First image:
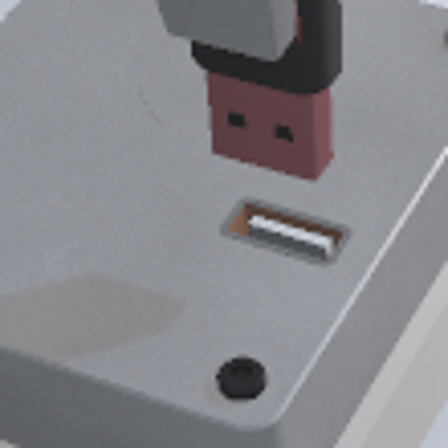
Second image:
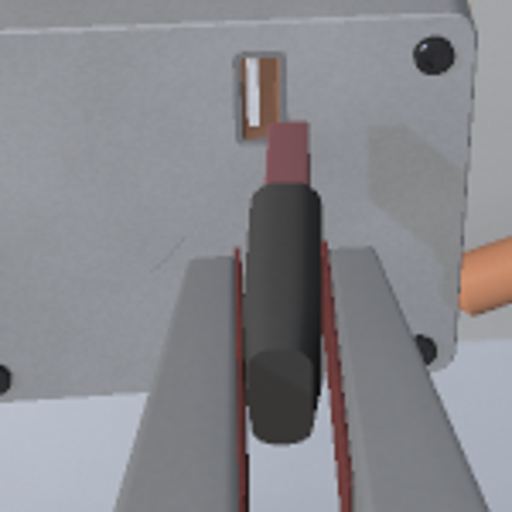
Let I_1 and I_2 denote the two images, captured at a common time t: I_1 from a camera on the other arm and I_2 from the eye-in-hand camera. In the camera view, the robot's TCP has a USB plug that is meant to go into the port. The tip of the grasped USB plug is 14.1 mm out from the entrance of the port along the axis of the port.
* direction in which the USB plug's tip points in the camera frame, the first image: [0.02, 0.77, 0.63]
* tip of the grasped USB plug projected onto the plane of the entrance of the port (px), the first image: (283, 252)
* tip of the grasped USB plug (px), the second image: (290, 163)
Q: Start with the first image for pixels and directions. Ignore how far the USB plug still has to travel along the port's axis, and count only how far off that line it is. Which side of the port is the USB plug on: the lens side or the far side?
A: the lens side
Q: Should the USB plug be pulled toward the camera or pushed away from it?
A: pushed
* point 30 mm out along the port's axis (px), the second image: (269, 272)
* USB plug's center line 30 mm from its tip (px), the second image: (282, 370)
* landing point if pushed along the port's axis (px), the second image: (284, 89)
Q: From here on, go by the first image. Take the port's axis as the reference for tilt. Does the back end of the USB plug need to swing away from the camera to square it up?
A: No
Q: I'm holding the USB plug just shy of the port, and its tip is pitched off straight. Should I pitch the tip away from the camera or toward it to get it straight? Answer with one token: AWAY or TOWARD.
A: AWAY
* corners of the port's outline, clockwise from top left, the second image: (240, 58), (279, 56), (280, 137), (242, 139)
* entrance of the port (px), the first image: (285, 231)
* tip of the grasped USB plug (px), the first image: (272, 157)
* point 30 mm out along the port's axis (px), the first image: (262, 19)
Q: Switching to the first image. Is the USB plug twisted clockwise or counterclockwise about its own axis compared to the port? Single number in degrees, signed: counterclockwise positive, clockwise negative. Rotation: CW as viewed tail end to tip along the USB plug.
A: 1
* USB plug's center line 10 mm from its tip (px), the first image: (268, 80)
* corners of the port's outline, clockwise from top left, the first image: (246, 202), (345, 232), (326, 261), (226, 230)
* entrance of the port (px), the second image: (260, 98)
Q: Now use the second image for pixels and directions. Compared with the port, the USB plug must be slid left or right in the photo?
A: Left
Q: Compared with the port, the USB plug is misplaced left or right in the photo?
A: Right
